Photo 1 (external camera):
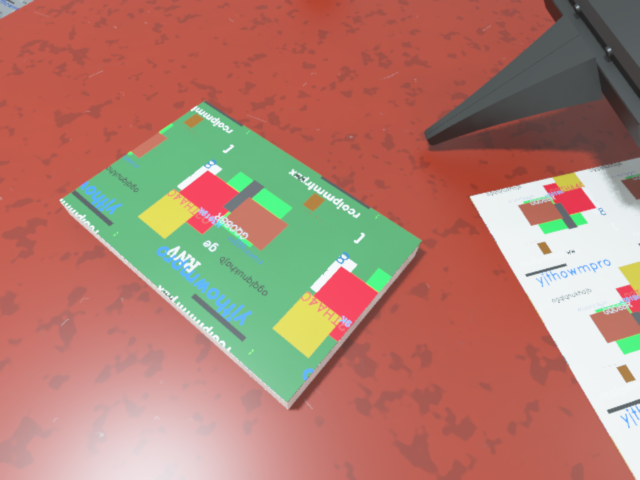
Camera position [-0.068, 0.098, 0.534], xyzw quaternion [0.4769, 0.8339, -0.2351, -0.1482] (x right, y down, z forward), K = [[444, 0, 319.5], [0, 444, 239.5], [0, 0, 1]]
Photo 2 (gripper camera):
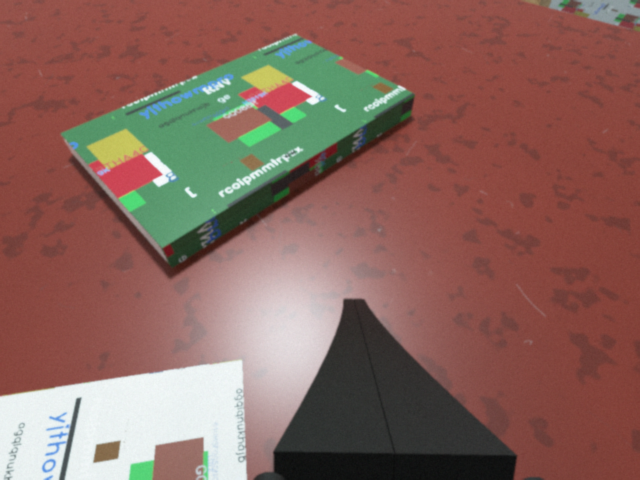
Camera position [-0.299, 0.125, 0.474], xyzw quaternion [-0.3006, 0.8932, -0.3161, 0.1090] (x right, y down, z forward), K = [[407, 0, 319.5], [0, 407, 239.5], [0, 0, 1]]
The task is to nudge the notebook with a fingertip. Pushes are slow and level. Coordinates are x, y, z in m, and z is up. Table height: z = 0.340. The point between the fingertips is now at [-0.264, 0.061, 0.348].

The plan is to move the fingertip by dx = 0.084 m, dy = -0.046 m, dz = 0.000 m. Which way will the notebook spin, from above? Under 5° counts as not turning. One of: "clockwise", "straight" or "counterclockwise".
straight

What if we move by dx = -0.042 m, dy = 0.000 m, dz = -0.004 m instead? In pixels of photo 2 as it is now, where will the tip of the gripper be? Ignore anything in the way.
[460, 382]

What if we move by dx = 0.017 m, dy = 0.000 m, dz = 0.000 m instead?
[315, 282]

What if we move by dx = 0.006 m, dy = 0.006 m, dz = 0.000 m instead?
[328, 308]
